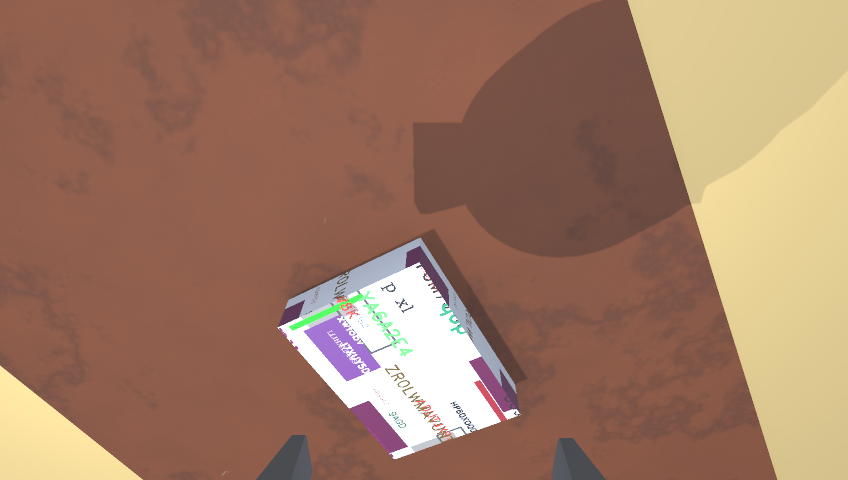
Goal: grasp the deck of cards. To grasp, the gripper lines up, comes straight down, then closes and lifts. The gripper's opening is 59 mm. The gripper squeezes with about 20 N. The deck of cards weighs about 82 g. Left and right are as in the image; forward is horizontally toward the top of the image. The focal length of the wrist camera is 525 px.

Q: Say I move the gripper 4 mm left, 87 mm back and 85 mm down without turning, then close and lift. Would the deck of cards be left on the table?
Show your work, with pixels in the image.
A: Open fingertips: (359, 418) and (486, 419)
Their height above the table: 10 mm
Way in: a finger hits the deck of cards at (489, 425).
Answer: Yes

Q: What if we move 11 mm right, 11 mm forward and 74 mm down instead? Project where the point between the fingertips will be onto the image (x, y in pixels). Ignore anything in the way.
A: (464, 251)
